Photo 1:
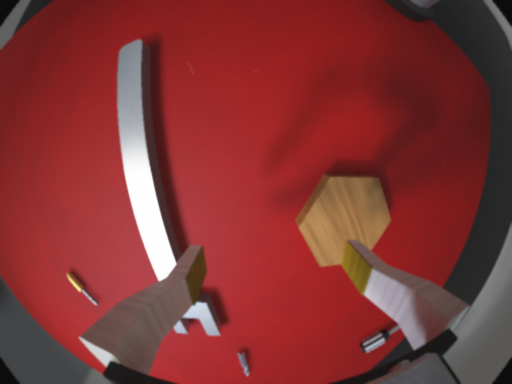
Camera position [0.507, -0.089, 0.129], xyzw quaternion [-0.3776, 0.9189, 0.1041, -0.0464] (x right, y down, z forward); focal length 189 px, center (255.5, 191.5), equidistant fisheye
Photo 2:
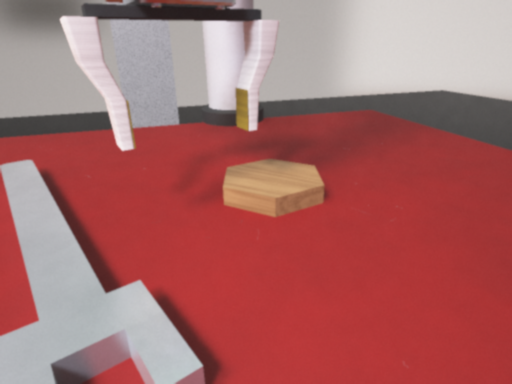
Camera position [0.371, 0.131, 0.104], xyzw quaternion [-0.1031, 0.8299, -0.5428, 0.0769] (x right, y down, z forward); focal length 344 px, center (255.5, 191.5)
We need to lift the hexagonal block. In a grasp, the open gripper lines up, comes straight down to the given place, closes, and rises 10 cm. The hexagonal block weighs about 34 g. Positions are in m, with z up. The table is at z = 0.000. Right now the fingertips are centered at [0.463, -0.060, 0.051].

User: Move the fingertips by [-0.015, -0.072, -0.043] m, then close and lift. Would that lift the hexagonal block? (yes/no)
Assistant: no
